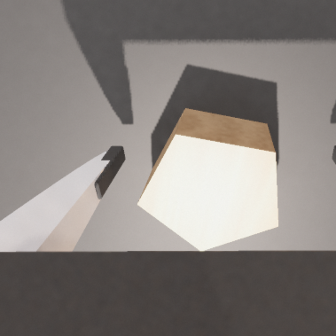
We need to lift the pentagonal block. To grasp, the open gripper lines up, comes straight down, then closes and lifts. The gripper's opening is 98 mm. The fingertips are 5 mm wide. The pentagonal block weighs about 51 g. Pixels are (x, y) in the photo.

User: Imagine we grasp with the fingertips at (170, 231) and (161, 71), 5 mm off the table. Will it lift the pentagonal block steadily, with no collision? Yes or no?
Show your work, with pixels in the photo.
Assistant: Way in: clear.
The fingers overlap it by 23 mm from their tips.
They meet a corner or a slope.
That's too steep for friction to hold.
Answer: No
